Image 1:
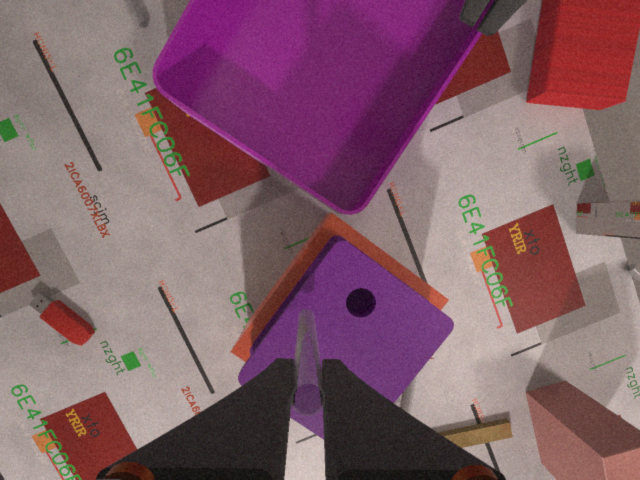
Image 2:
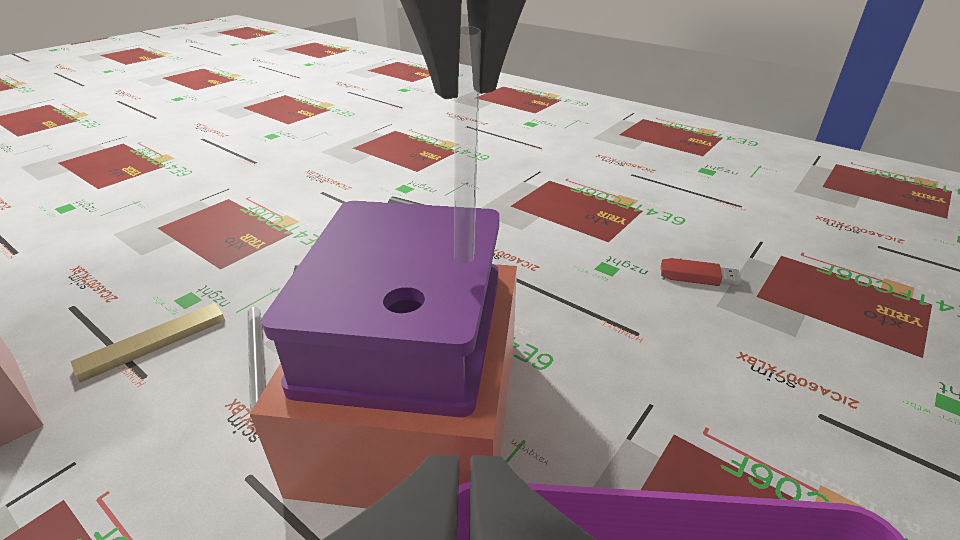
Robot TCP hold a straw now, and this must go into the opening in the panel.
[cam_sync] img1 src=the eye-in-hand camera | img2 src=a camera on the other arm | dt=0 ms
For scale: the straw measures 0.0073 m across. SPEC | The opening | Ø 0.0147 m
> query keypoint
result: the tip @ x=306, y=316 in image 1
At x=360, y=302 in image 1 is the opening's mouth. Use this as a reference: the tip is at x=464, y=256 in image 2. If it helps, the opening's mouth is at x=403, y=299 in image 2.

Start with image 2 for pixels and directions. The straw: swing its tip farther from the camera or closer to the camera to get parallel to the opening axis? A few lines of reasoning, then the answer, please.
If it were straight, the straw would be seen about 56° from end-on
It's seen about 49° from end-on
Its rear end leans 56 - 49 = 7° closer to the camera, so its tip points farther from the camera
=> closer

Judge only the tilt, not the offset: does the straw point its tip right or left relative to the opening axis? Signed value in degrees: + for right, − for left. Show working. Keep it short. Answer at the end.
Tip at x=464, y=256
50 mm back along its center line: x=466, y=134
If it were straight, that would be at x=460, y=126
The difference has a component of 4.0 px right
At about 3.19 px/mm, that's 4.0 / 3.19 = 1.3 mm
Its rear end leans asin(1.3 / 50) = 1° that way, so its tip points left
=> -1

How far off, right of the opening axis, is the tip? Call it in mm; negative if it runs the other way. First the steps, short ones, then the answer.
Tip at x=464, y=256, opening at x=403, y=299
Gap along the axis ≈ 7.1 mm
Pushed straight in, it lands at x=464, y=272
Its miss has a component of 62.5 px right
Scale that way ≈ 2.74 px/mm
Offset = 62.5 / 2.74 = 22.8 mm
=> 22.8

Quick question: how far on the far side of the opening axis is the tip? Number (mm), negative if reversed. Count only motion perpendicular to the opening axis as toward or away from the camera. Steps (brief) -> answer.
Image 2: tip at x=464, y=256, opening at x=403, y=299
Image 1: tip at x=306, y=316, opening at x=360, y=302
Let g be the gap along the axis, d the offset away from image 2's camera, and s the offset to the right in image 2
s ≈ 22.8 mm
In image 2 it looks 13.2 mm out along the axis: 0.79 g + 0.62 d - 0.05 s = 13.2
In image 1 it looks -25.3 mm across the axis (right is positive): -0.77 d - 0.64 s = -25.3
Solving: g = 7.2 mm, d = 13.9 mm
=> 13.9
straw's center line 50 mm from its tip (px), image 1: x=307, y=351
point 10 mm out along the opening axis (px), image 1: x=364, y=309
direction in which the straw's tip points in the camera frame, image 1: [-0.05, -0.01, 1.00]
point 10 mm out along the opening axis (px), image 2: x=401, y=277
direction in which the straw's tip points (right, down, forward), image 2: [-0.04, 0.74, 0.68]
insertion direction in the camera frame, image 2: [0.00, 0.81, 0.58]
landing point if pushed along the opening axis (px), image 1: x=306, y=311
